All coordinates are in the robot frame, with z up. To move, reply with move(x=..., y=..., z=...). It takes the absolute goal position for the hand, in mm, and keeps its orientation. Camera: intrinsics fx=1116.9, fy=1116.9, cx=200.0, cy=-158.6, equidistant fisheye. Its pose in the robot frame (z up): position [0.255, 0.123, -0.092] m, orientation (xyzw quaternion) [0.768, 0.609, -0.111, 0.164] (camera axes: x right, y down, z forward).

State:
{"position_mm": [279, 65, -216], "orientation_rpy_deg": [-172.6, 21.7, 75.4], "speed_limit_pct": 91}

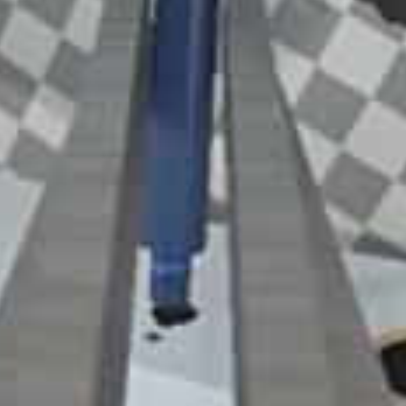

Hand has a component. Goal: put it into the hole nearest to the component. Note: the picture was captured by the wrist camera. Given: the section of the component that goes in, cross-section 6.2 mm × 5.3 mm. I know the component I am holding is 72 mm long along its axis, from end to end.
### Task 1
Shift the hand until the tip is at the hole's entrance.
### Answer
move(x=282, y=64, z=-218)
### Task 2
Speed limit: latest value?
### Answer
91%
